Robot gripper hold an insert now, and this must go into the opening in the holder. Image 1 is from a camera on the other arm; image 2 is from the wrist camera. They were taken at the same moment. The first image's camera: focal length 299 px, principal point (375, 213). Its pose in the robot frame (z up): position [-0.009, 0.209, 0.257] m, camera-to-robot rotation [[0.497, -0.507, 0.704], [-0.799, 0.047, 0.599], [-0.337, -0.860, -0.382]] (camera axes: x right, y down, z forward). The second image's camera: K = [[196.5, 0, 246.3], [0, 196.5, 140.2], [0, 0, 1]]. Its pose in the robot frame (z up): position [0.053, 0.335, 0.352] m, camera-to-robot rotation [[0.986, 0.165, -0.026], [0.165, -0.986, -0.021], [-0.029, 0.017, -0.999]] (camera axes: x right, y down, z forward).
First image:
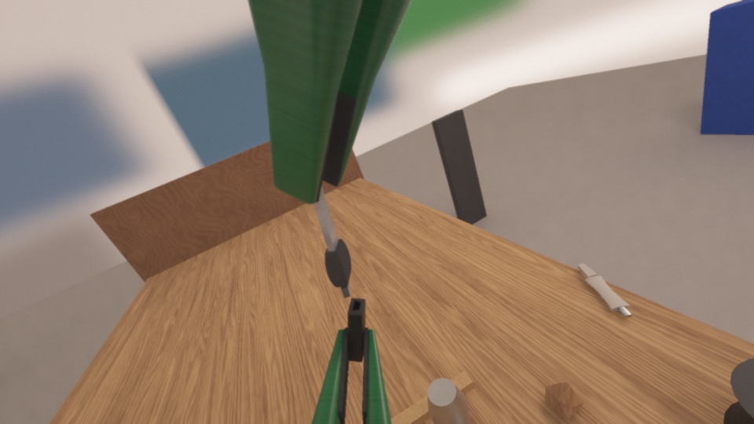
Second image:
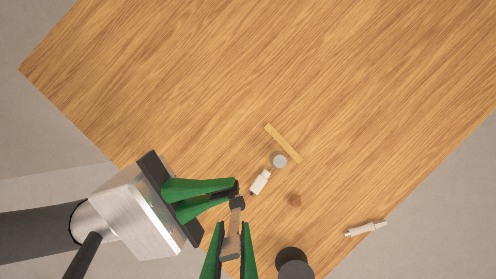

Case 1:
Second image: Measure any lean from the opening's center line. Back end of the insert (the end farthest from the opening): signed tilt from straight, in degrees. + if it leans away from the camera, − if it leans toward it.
-11.8°
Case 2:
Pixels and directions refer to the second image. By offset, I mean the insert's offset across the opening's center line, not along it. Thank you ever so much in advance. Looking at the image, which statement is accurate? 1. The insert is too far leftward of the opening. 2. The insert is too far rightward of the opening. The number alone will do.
2
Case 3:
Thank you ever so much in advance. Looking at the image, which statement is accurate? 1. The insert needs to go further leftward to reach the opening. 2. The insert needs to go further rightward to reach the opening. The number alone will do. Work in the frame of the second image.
1
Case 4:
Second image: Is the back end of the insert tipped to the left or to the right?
left
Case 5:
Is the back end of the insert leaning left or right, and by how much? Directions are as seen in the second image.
Left, 4.1°
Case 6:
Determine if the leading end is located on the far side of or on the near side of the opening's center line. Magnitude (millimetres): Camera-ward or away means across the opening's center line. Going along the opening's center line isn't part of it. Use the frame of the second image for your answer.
Near side, 5.4 mm
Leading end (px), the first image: (348, 293)
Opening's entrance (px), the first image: (356, 305)
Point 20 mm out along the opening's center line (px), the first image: (356, 260)
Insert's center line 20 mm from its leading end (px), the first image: (334, 250)
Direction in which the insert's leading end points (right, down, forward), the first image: [0.19, 0.87, 0.45]
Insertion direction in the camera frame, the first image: [-0.02, 0.88, 0.47]
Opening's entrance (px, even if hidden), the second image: (233, 200)
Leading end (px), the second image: (238, 195)
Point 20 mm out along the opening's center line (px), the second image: (233, 218)
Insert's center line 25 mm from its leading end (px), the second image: (236, 211)
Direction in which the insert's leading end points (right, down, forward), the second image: [0.02, -0.18, 0.98]
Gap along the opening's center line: 0.4 mm
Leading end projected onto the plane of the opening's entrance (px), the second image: (238, 195)
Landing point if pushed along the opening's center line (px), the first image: (348, 294)
